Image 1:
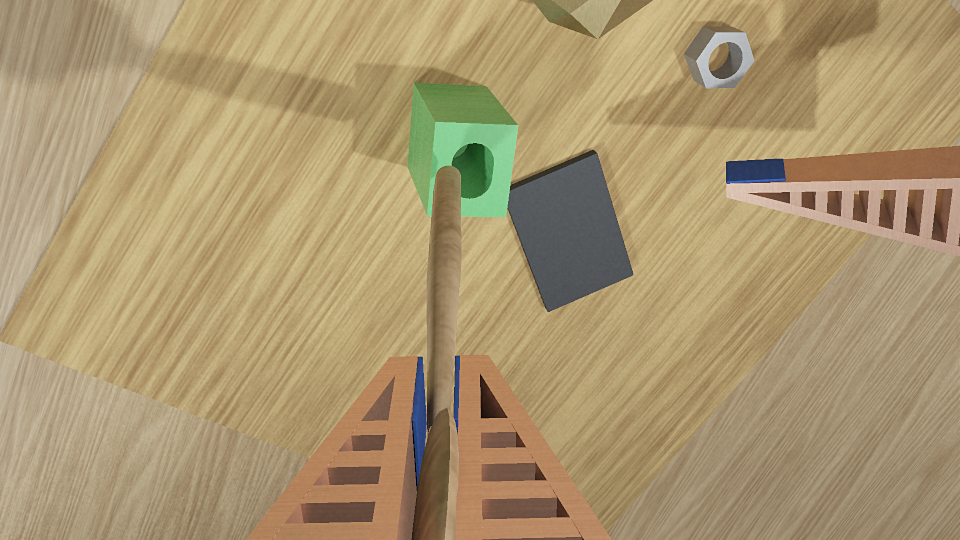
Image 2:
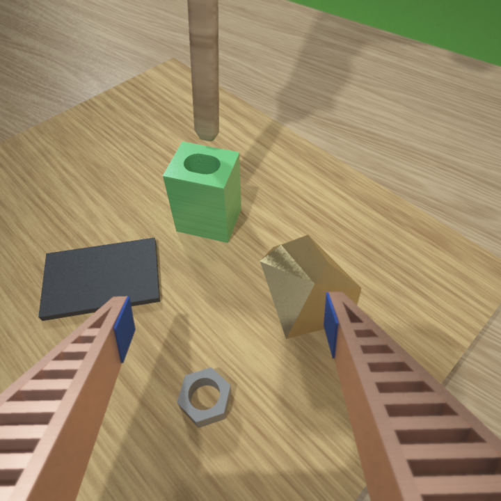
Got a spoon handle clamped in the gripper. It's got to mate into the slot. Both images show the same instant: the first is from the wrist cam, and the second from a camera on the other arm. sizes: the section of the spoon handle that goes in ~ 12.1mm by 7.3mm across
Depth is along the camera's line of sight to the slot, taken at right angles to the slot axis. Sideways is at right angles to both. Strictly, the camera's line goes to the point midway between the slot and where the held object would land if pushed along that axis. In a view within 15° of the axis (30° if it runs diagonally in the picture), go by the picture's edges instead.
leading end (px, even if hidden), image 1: (447, 180)
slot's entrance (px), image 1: (472, 171)
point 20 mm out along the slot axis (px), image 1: (487, 197)
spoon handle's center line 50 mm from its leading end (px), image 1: (444, 257)
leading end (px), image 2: (206, 138)
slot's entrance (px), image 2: (201, 163)
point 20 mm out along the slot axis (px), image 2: (197, 129)
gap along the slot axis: 7.8 mm
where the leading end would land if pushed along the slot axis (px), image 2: (208, 151)
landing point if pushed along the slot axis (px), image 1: (442, 170)

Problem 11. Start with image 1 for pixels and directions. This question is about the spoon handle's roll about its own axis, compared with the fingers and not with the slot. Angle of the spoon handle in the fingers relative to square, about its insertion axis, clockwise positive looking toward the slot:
+11°

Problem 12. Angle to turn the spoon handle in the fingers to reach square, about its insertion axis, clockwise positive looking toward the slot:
-11°

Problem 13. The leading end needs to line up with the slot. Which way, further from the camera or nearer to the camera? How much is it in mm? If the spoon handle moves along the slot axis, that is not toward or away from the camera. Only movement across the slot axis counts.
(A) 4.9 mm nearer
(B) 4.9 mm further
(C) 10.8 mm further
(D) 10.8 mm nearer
B

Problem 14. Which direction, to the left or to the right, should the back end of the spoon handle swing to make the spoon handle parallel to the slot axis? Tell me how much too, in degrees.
right, 10°

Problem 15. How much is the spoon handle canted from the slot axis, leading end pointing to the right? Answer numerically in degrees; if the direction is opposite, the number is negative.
10

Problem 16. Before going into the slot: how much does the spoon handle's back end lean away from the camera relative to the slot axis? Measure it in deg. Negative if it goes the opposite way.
-6

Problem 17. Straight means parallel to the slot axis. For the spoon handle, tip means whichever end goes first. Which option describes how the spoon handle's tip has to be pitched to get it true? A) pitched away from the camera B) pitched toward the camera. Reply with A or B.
B

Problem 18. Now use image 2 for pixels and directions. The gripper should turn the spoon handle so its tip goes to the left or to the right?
So the tip goes to the right.

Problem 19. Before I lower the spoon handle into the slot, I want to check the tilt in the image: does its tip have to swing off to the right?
Yes
